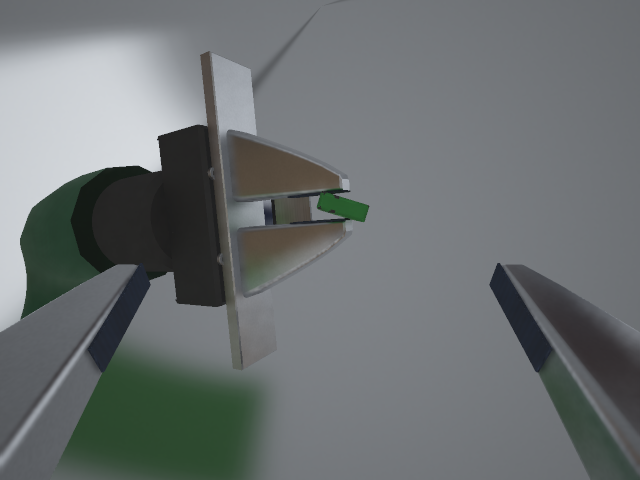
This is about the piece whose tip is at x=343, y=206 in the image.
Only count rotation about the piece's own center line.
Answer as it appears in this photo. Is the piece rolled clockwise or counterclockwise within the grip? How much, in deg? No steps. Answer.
22° clockwise

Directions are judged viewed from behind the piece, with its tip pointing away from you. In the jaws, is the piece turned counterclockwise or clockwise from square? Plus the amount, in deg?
22° counterclockwise

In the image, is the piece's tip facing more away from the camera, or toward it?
Toward
